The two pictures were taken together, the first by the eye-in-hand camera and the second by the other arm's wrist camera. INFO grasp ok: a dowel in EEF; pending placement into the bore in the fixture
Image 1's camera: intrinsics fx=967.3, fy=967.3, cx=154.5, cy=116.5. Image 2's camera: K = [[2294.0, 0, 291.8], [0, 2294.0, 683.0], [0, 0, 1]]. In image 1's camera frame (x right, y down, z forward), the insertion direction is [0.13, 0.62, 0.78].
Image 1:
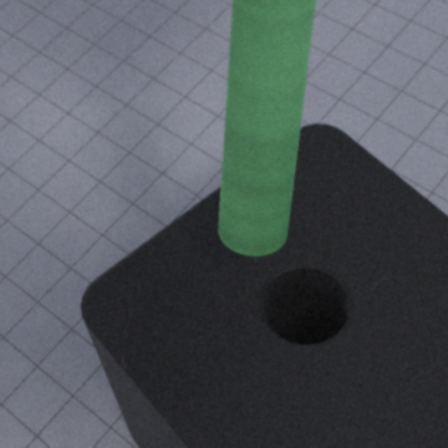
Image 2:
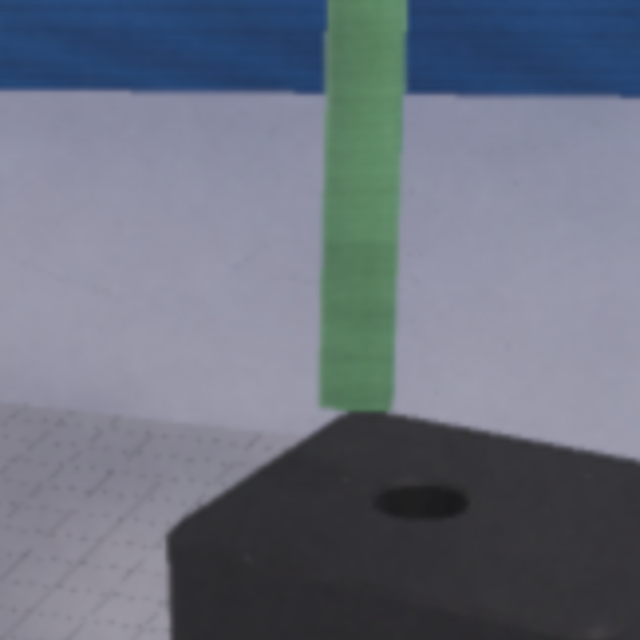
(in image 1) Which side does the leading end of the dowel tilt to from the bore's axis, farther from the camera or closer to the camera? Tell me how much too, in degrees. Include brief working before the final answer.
If it were straight, the dowel would be seen about 32° from end-on
It's seen about 45° from end-on
Its tail end leans 45 - 32 = 13° farther from the camera, so its leading end points closer to the camera
Final answer: closer, 13°
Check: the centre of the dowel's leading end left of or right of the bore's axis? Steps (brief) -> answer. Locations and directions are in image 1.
Leading end at (252, 230), bore at (305, 303)
Gap along the axis ≈ 10.7 mm
Pushed straight in, it lands at (256, 271)
Its miss has a component of 47.1 px left
Scale that way ≈ 7.33 px/mm
Offset = 47.1 / 7.33 = 6.4 mm
Final answer: left
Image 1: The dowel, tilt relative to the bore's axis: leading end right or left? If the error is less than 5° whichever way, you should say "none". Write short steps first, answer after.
Leading end at (252, 230)
30 mm back along its center line: (270, 40)
If it were straight, that would be at (238, 83)
The difference has a component of 33.8 px right
At about 9.21 px/mm, that's 33.8 / 9.21 = 3.7 mm
Its tail end leans asin(3.7 / 30) = 7° that way, so its leading end points left
Final answer: left
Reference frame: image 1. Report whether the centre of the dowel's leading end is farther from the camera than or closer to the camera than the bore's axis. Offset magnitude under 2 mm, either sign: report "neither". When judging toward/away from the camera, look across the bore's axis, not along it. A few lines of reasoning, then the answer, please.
Image 1: leading end at (252, 230), bore at (305, 303)
Image 2: leading end at (355, 407), bore at (421, 498)
Let g be the gap along the axis, d the offset away from image 1's camera, and s the offset to the right in image 1
s ≈ -6.4 mm
In image 1 it looks 9.2 mm out along the axis: 0.46 g + 0.89 d + 0.05 s = 9.2
In image 2 it looks 10.7 mm out along the axis: 0.92 g + 0.36 d + 0.16 s = 10.7
Solving: g = 10.7 mm, d = 5.2 mm
Final answer: farther
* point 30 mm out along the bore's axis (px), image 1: (303, 177)
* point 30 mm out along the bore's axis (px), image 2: (426, 253)
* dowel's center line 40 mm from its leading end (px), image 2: (365, 56)
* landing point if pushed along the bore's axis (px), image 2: (355, 491)
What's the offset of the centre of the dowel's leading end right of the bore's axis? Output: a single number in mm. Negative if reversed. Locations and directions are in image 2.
-8.0
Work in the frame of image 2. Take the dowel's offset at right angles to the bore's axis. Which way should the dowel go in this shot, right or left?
It should go right.
